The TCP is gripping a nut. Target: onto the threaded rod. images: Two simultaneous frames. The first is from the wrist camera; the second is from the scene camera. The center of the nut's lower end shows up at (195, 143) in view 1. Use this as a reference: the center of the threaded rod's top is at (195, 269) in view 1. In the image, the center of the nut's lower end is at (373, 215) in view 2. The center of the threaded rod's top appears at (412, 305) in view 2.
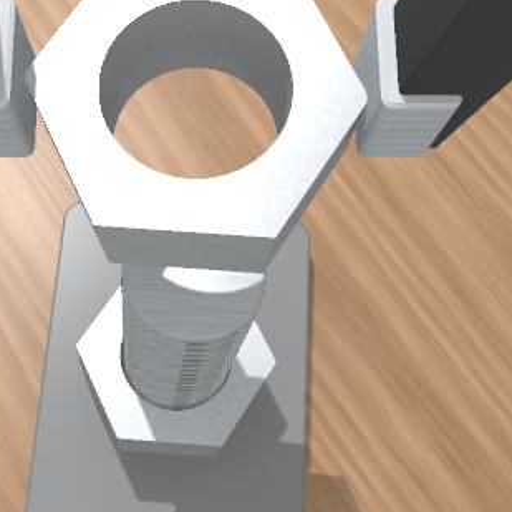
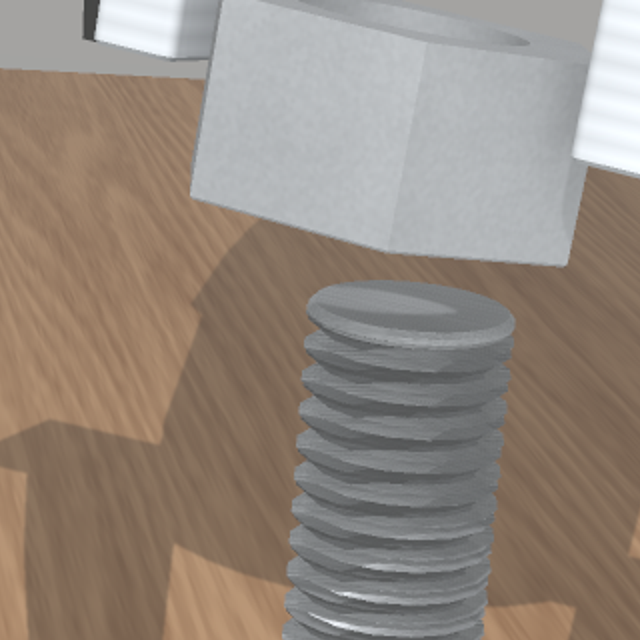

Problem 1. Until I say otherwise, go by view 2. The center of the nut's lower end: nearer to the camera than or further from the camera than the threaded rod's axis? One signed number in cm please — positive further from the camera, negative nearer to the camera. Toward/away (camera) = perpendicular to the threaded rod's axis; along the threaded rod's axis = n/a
-1.5

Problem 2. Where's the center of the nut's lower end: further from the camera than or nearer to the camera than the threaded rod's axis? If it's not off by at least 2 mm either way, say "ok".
Nearer

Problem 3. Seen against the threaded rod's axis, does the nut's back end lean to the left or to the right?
Right

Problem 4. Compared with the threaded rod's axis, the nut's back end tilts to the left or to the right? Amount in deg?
6° right

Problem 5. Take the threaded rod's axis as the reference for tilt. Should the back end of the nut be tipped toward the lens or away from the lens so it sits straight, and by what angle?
Toward the lens, 4°
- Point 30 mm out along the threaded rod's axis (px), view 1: (211, 193)
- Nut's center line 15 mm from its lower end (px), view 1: (195, 103)
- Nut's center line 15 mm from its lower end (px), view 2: (400, 71)
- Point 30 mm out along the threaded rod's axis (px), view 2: (436, 33)
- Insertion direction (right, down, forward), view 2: [-0.10, 0.93, 0.35]
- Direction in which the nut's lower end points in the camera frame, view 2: [-0.20, 0.94, 0.28]
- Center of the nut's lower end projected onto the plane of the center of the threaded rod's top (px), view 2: (363, 336)
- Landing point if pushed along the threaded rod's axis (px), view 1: (190, 179)
